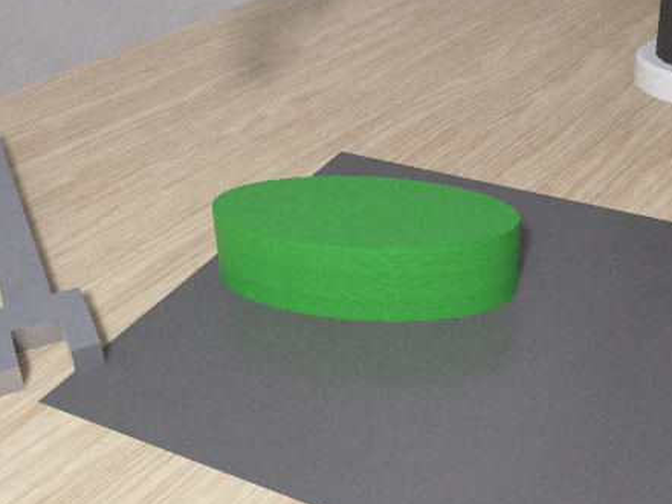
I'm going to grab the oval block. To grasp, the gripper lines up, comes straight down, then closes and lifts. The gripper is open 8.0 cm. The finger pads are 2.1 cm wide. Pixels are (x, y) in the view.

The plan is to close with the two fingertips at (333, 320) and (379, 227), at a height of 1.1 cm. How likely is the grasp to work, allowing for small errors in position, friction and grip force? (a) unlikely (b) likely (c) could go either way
c
